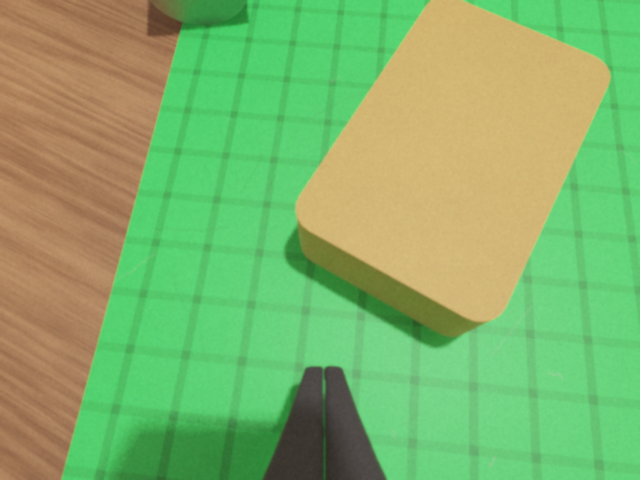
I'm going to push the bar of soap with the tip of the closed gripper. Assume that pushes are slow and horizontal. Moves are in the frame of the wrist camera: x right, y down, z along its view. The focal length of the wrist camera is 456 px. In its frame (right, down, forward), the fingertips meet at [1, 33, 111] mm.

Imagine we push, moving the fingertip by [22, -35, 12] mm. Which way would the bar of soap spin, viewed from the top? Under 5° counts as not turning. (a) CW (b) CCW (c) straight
c

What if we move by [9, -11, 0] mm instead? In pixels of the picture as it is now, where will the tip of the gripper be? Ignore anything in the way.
[359, 332]

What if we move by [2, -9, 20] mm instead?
[329, 326]
